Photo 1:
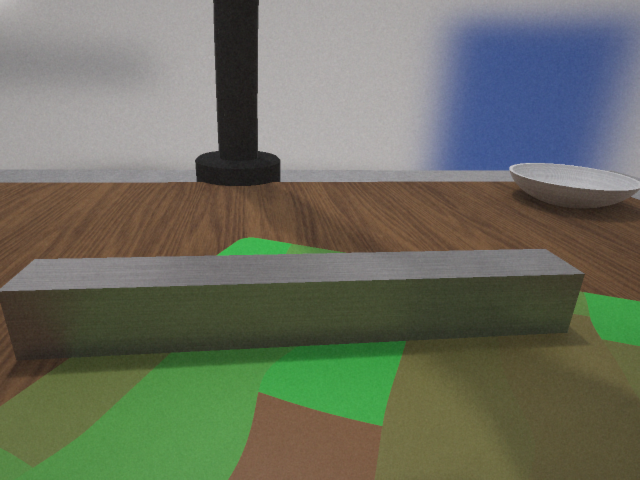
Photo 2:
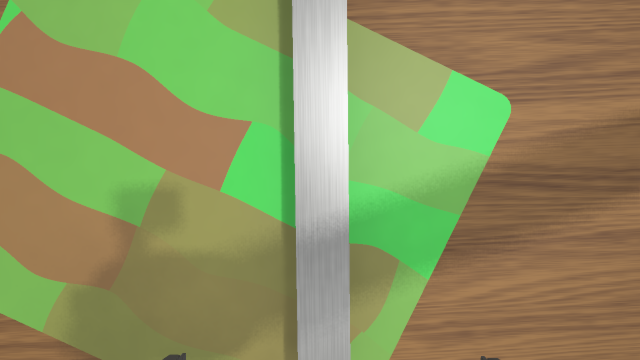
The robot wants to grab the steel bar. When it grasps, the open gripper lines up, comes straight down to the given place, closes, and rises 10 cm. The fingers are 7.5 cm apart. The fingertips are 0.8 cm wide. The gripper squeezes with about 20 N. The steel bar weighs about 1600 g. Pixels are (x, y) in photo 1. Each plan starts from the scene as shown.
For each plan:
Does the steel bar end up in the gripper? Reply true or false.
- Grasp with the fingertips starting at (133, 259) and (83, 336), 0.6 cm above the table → false
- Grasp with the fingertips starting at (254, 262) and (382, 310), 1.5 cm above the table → false
